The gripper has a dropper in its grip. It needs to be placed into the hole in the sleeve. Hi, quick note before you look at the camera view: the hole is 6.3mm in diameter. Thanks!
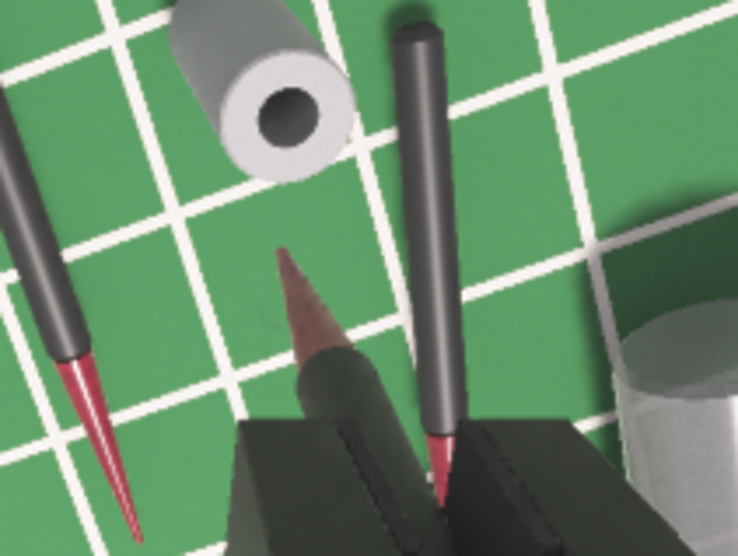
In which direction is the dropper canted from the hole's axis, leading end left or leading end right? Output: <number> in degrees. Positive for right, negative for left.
3
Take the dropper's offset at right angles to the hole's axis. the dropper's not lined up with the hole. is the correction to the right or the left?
to the right
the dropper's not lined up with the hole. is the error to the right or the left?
to the left
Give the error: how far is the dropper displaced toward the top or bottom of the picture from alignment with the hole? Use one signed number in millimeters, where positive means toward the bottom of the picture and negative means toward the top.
+4.8 mm
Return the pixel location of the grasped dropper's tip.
(281, 251)
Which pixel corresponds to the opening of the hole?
(288, 117)
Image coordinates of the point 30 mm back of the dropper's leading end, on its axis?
(335, 381)
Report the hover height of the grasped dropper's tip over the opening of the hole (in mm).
27.3 mm
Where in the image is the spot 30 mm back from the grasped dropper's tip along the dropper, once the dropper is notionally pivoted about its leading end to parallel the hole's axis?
(353, 382)
